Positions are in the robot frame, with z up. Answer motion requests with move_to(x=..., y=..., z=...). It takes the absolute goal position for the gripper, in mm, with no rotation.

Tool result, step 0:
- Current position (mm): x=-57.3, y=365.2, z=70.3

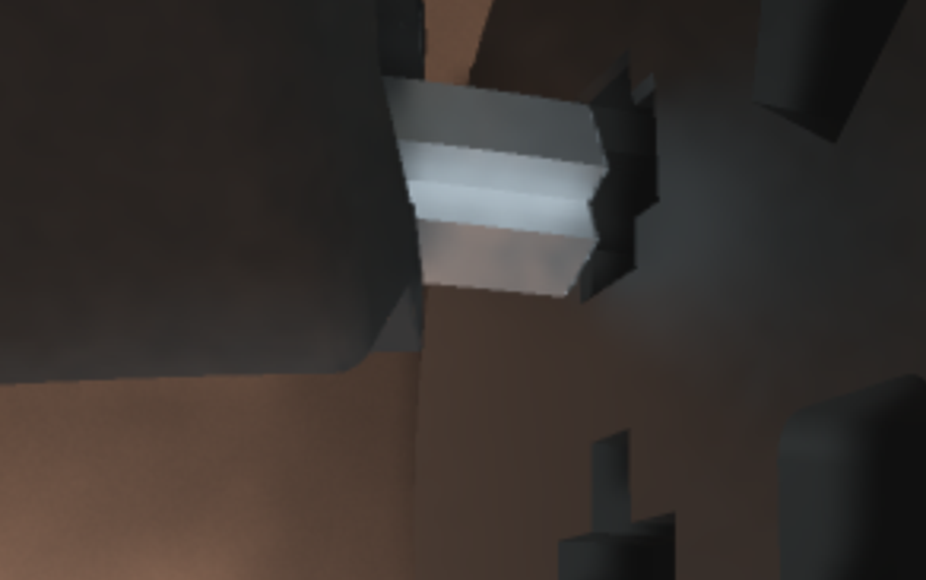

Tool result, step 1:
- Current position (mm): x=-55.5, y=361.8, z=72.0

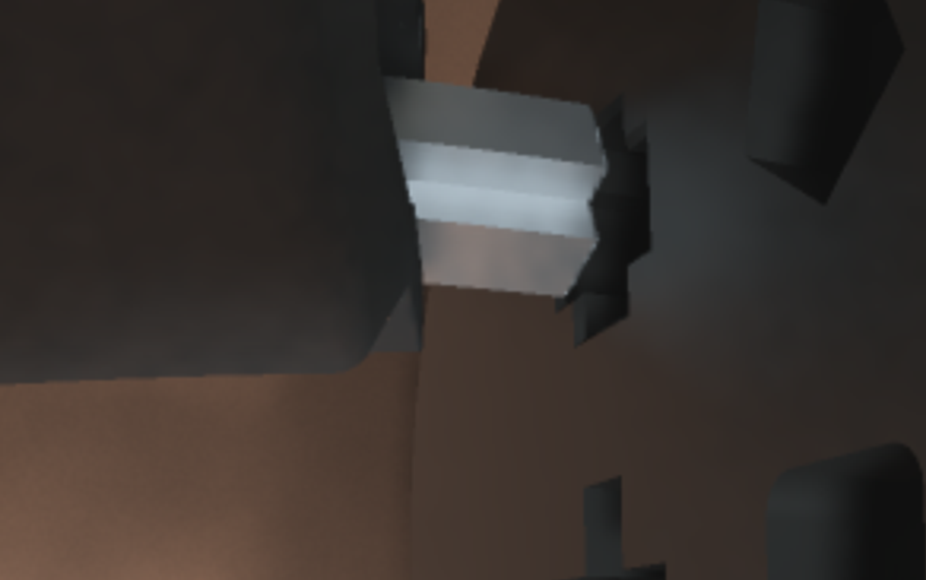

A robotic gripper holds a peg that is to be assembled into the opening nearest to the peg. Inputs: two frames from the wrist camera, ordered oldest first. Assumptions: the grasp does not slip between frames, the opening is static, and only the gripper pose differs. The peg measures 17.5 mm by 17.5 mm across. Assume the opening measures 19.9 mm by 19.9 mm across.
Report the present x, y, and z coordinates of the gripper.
x=-55.5, y=361.8, z=72.0
